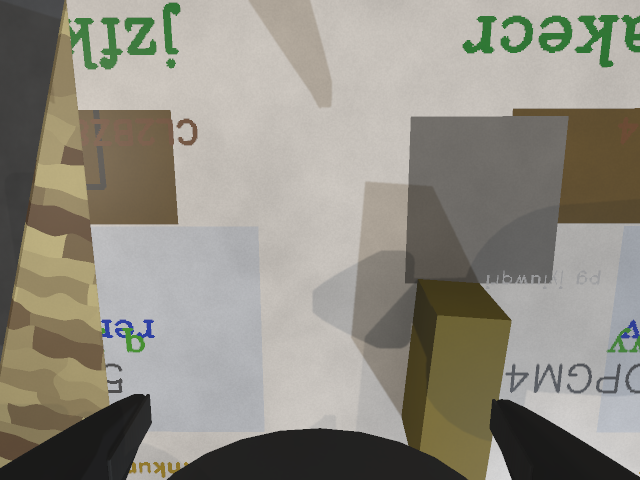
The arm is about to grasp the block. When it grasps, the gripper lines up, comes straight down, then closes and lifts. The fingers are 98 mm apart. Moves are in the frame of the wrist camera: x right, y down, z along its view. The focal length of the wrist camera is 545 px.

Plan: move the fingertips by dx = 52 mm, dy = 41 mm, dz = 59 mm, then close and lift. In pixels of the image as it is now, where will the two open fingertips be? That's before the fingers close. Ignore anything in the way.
(329, 465) and (575, 469)

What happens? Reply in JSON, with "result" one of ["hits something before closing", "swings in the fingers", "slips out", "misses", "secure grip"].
{"result": "secure grip"}

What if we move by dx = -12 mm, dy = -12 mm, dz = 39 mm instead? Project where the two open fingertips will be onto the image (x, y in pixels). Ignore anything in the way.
(152, 342) and (424, 346)
